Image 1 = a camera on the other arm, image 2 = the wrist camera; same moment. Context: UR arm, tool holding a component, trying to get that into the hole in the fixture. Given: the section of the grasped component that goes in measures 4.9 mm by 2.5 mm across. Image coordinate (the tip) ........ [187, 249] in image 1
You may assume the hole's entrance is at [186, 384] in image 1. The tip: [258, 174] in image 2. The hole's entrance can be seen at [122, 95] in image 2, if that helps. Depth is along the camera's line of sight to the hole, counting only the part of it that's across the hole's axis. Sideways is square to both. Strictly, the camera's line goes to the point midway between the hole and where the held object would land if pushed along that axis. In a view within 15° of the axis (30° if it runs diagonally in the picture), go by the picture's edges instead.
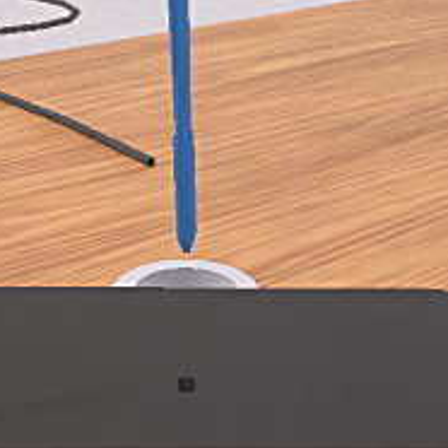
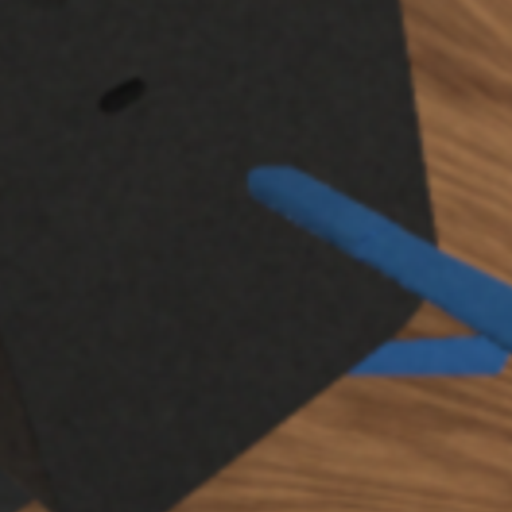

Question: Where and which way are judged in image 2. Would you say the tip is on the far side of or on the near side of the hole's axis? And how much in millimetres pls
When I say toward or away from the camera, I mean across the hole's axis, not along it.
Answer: Near side, 0.1 mm
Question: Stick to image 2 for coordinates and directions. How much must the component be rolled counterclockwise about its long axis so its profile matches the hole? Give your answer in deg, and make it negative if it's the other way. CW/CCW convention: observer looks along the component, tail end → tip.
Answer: 15
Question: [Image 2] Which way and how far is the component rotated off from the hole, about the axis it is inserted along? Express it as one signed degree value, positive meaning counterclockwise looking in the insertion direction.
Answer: -15°
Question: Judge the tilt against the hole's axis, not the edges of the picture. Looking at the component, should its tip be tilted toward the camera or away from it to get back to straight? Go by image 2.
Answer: toward
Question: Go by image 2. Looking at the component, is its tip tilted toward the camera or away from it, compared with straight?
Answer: away
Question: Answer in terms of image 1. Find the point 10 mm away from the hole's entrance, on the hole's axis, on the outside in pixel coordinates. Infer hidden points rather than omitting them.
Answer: [187, 329]
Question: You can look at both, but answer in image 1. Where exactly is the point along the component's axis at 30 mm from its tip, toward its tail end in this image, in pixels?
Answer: [180, 55]
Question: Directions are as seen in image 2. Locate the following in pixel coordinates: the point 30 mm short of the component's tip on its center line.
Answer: [467, 293]
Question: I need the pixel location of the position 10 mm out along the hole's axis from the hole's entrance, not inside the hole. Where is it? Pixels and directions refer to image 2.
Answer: [177, 127]
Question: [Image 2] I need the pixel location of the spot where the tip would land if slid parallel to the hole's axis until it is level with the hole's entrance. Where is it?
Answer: [122, 95]
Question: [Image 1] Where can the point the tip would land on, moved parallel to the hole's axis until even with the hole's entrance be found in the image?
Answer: [185, 384]
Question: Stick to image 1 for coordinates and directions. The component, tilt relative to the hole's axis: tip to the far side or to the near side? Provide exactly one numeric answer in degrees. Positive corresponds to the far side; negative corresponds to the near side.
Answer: 1
